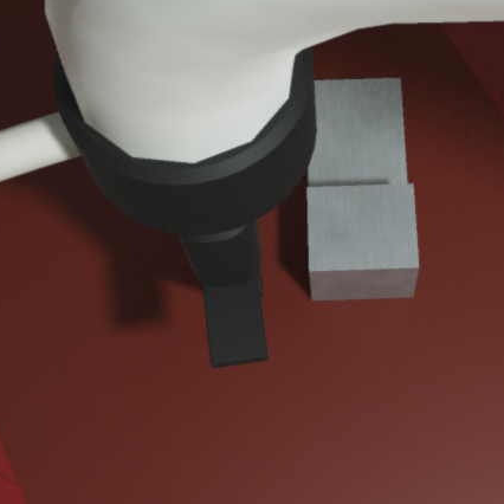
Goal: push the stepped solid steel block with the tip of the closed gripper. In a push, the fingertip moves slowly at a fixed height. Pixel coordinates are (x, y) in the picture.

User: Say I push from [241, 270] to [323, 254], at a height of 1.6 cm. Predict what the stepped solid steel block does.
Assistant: It slides, and turns counterclockwise by about 10° (seen from above).
